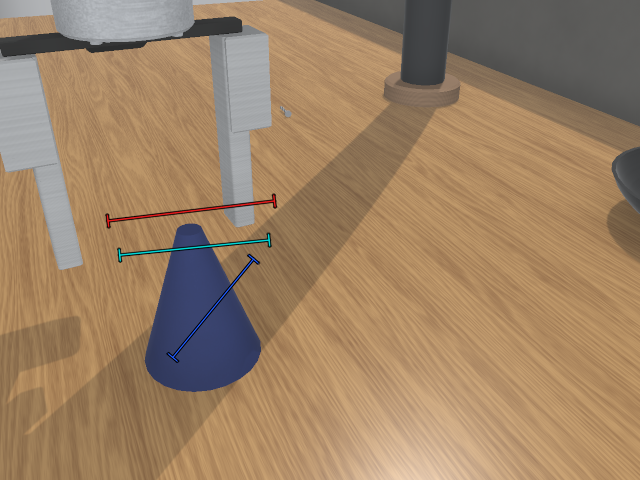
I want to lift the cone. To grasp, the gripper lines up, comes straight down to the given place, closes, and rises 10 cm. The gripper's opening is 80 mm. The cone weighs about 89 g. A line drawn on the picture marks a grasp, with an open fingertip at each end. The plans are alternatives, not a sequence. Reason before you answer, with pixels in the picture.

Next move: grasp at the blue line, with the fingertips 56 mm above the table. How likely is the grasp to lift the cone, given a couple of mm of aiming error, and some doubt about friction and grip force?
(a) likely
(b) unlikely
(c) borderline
Open fingertips: (172, 357) and (253, 259)
Way in: clear.
Between the pads: nothing. They close 3 mm to the side of it.
Answer: b

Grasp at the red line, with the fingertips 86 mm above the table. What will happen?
Open fingertips: (108, 220) and (274, 201)
Way in: clear.
Between the pads: nothing. They close 9 mm short of it.
Answer: The fingers miss it, and close on air.
